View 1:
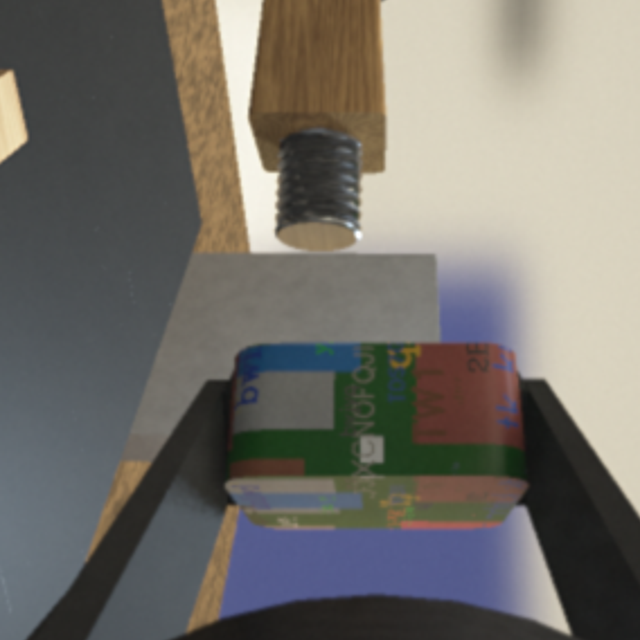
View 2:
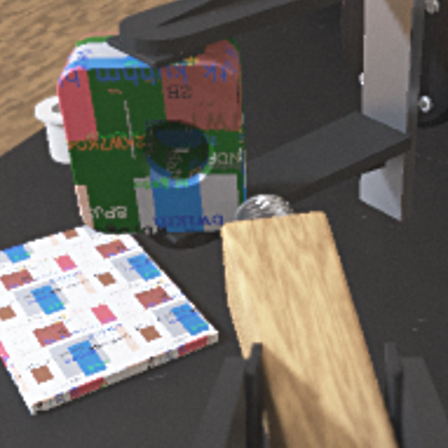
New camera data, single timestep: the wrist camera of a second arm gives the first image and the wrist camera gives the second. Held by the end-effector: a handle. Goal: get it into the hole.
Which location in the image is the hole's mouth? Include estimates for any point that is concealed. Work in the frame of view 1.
(374, 376)

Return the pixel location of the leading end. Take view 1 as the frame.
(317, 237)

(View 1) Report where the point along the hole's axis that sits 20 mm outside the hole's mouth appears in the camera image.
(373, 284)

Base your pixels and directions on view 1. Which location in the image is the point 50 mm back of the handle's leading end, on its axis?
(325, 5)

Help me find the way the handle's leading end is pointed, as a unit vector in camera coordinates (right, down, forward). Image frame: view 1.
[-0.02, 0.94, -0.34]

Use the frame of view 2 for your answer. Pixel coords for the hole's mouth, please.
(176, 154)

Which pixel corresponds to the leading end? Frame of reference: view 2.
(263, 219)

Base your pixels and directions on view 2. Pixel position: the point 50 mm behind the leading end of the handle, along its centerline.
(302, 346)

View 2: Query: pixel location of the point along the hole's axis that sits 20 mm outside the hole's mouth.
(169, 193)

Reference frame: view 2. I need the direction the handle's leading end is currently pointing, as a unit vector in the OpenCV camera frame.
[-0.19, -0.54, 0.82]

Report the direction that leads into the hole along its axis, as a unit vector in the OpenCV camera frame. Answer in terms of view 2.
[-0.04, -0.56, 0.83]

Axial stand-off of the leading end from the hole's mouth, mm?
18 mm

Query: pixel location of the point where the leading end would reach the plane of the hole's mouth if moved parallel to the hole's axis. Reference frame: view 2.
(263, 183)

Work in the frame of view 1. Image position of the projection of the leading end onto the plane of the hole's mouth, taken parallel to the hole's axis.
(314, 330)

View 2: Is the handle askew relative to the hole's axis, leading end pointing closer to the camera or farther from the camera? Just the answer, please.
Farther

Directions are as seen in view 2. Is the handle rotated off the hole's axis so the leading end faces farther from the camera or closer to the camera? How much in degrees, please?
Farther, 2 deg

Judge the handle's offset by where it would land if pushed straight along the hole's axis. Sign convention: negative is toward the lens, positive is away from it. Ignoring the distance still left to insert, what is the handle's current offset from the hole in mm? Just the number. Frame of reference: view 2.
7

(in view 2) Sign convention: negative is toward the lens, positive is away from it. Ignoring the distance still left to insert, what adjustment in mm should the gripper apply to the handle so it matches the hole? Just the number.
-7

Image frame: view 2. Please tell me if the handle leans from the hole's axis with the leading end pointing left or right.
Left

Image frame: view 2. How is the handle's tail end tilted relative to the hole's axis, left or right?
Right
